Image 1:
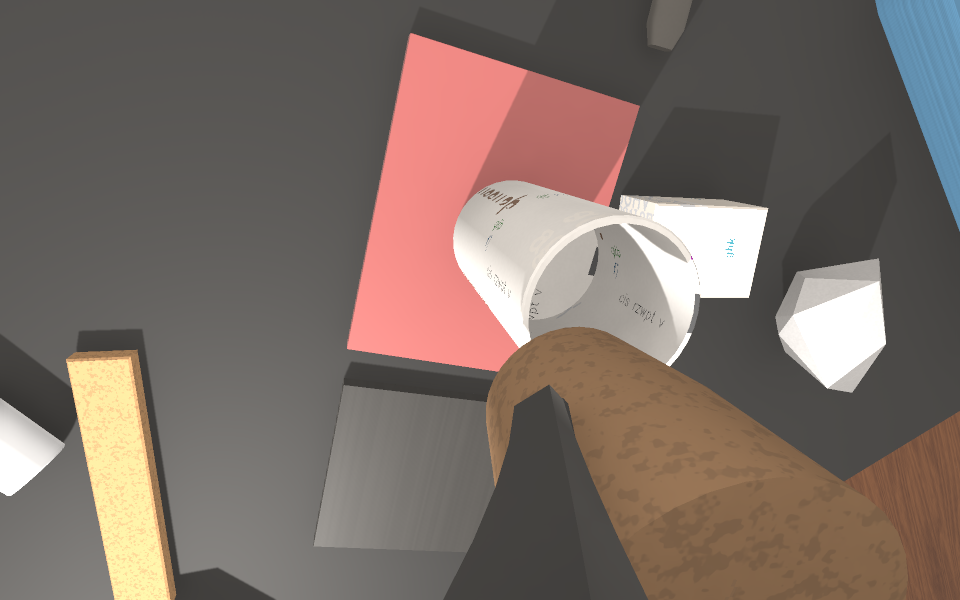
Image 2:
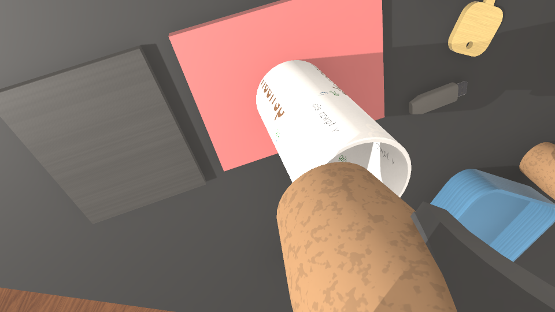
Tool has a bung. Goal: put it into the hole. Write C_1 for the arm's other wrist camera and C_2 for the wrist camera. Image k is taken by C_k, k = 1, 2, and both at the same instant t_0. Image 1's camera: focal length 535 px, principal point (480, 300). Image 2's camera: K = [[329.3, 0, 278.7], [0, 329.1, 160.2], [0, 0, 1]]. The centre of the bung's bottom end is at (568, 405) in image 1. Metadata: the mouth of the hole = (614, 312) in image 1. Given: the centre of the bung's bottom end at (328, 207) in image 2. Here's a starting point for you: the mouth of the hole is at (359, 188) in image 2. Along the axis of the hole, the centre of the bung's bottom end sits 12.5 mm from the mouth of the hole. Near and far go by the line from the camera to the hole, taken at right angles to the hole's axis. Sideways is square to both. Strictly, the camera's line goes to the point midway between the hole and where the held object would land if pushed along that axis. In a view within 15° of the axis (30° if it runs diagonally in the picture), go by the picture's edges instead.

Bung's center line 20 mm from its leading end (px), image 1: (619, 480)
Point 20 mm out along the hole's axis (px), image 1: (673, 354)
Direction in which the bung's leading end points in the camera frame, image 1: [-0.18, -0.30, 0.94]
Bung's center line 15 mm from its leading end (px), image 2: (352, 250)
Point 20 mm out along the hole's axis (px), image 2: (393, 234)
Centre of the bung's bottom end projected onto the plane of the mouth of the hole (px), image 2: (312, 178)
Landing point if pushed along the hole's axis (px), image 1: (543, 373)

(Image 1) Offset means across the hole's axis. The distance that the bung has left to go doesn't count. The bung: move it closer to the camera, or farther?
Farther

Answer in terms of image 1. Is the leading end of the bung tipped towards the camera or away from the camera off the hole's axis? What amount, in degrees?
1° away

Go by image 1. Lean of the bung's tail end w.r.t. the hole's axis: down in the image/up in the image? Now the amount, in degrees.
2° down
